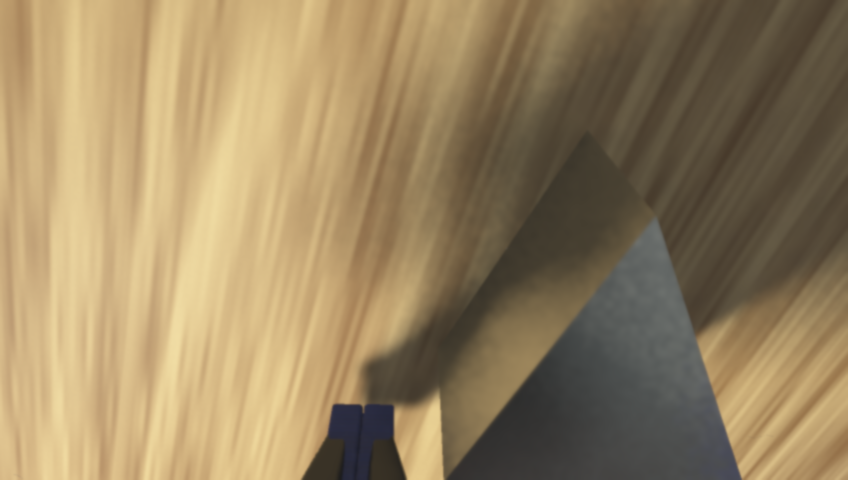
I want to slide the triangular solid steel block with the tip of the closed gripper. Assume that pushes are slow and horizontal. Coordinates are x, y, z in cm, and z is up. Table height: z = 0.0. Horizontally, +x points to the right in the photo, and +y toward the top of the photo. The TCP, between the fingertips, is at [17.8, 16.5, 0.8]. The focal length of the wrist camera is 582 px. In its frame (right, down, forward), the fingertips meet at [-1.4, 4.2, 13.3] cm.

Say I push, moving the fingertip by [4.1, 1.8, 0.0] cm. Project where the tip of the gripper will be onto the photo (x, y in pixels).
[549, 362]

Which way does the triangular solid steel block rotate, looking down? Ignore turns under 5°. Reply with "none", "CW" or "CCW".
none
